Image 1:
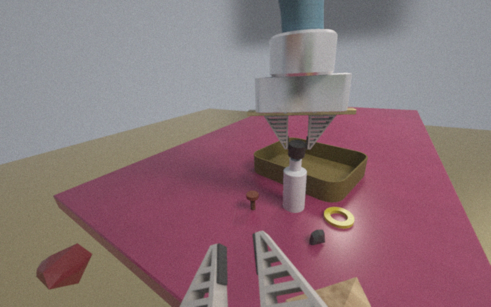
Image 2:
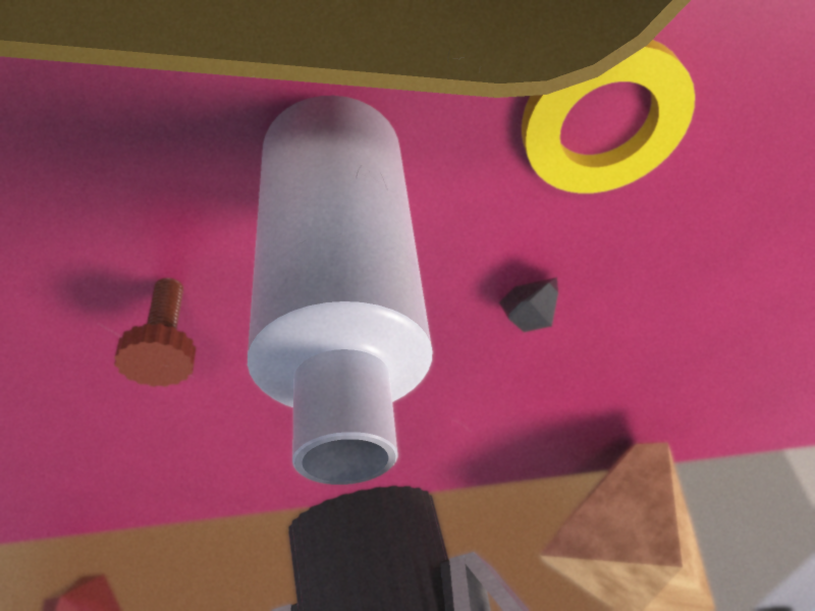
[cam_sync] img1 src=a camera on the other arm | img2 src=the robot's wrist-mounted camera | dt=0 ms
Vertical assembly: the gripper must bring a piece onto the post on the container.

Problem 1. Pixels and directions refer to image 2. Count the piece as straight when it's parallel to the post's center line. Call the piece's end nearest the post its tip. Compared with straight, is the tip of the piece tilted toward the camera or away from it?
The tip is tilted 6° toward the camera.

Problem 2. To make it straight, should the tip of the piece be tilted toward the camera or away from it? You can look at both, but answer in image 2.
The tip should be tilted 6° away from the camera.

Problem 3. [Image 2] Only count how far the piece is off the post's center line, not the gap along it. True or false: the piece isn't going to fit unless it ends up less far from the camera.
True

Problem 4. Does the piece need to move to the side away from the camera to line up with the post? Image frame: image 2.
No

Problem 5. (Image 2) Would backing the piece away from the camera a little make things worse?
Yes

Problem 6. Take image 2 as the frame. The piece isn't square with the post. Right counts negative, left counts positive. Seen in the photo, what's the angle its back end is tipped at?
-8°

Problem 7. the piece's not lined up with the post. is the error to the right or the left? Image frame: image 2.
to the right

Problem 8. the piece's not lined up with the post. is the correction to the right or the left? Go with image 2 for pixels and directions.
to the left
